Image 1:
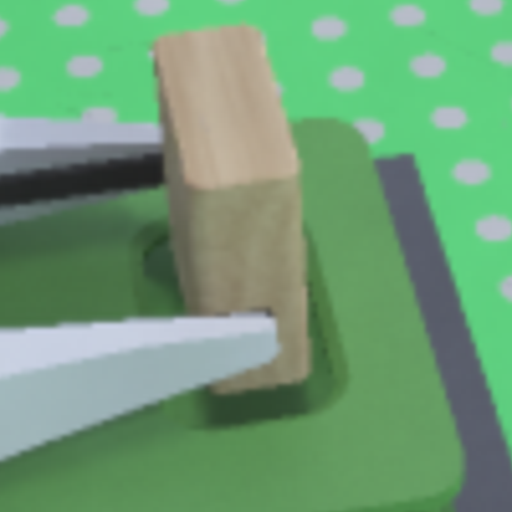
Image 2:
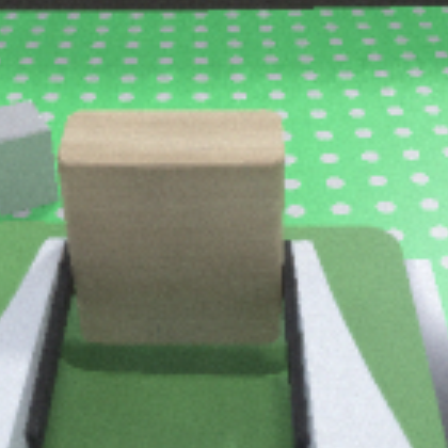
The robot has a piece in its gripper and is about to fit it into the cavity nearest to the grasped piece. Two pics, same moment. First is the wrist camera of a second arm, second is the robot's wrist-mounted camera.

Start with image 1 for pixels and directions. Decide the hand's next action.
It's lined up and straight, so push it straight in.

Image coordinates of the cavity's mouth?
(235, 312)

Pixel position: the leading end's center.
(240, 310)

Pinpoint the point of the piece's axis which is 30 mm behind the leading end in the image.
(226, 134)

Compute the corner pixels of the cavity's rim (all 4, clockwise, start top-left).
(135, 229), (290, 207), (342, 401), (176, 426)

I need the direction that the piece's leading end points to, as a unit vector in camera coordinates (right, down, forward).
[0.01, 0.66, 0.75]

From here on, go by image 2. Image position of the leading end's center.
(181, 315)

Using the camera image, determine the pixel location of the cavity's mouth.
(180, 319)

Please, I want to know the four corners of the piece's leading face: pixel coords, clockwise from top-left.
(92, 286), (274, 286), (278, 343), (83, 342)

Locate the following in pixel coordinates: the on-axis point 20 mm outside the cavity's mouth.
(177, 224)

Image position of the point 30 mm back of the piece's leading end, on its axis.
(173, 165)

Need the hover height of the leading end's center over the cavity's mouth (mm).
0 mm

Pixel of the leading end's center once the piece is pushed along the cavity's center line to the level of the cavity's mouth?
(181, 316)

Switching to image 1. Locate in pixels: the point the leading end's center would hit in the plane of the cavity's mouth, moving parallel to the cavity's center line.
(240, 312)
